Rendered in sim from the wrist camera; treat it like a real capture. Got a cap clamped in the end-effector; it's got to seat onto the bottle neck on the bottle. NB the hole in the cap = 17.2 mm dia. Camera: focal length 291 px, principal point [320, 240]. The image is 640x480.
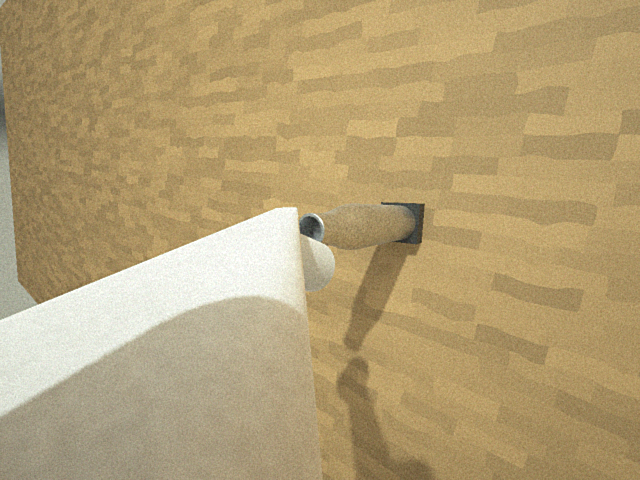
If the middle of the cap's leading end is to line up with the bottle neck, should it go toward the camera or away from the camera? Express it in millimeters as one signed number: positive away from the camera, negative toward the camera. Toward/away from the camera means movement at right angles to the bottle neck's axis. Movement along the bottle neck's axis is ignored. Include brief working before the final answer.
Leading end at [313, 266], bottle neck at [309, 230]
Gap along the axis ≈ 9.4 mm
Pushed straight on, it lands at [326, 263]
Its miss has a component of 11.0 px toward the camera
Scale that way ≈ 1.86 px/mm
Offset = 11.0 / 1.86 = 5.9 mm
Answer: 5.9
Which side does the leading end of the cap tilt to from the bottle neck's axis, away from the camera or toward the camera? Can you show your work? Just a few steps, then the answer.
Leading end at [313, 266]
10 mm back along its center line: [299, 262]
If it were straight, that would be at [297, 270]
The difference has a component of 2.5 px toward the camera
At about 2.04 px/mm, that's 2.5 / 2.04 = 1.2 mm
Its rear end leans asin(1.2 / 10) = 7° that way, so its leading end points away from the camera
Answer: Away
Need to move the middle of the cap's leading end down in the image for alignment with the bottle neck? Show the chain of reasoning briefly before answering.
Leading end at [313, 266], bottle neck at [309, 230]
Gap along the axis ≈ 9.4 mm
Pushed straight on, it lands at [326, 263]
Its miss has a component of 34.8 px down in the image
Scale that way ≈ 2.3 px/mm
Offset = 34.8 / 2.3 = 15.1 mm
Answer: No
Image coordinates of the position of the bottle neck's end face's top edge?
[306, 213]
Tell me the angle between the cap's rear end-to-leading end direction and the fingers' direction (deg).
47°
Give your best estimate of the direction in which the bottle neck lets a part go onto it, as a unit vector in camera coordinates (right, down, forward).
[0.58, -0.08, 0.81]
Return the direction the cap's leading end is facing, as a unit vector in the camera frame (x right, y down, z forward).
[0.50, 0.23, 0.84]
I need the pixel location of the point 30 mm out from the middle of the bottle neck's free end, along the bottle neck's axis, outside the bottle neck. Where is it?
[258, 235]
